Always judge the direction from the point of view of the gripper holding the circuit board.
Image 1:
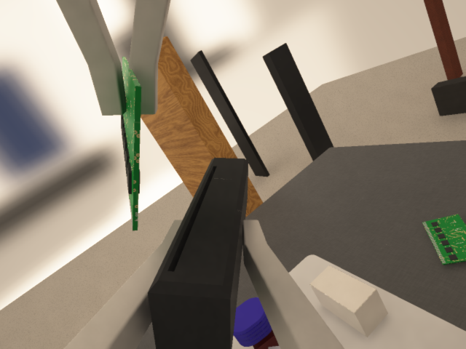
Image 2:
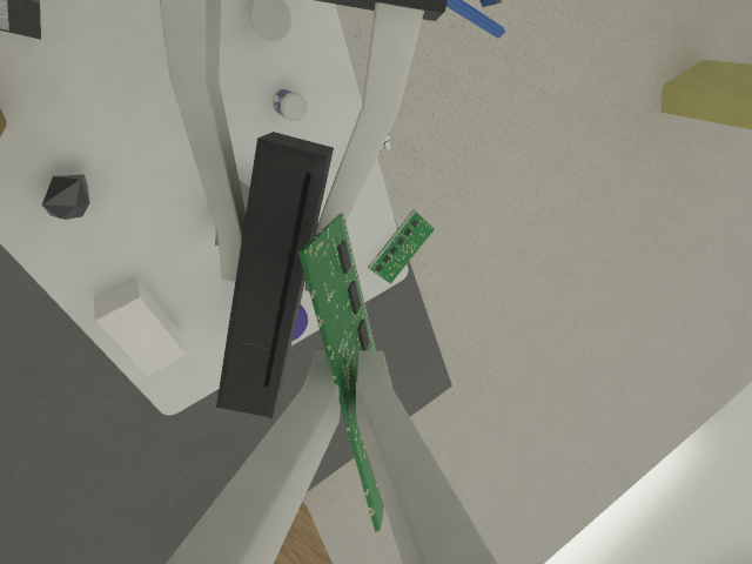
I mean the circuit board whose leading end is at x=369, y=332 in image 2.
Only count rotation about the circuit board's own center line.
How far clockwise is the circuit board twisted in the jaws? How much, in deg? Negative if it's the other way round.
-12
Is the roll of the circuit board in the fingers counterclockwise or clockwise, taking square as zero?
counterclockwise
